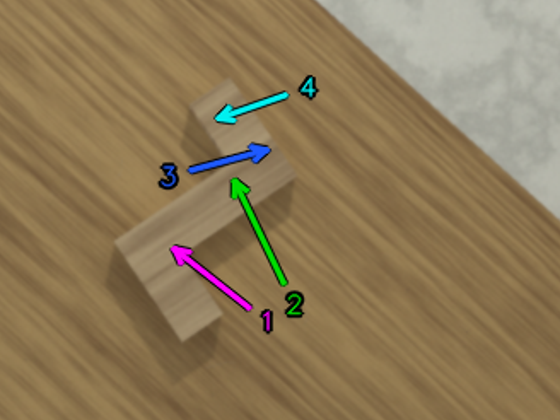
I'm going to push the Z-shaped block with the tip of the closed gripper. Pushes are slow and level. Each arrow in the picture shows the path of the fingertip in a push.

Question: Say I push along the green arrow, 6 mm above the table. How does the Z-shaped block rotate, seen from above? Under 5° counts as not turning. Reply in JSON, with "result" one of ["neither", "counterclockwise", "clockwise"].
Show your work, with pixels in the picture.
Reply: The push goes from [283, 283] to [234, 181].
In the picture, it goes mostly up.
The center of mass is at [205, 208].
The push's line passes right of the center of mass.
Pushing up, right of the center of mass, turns it counterclockwise.
Answer: {"result": "counterclockwise"}
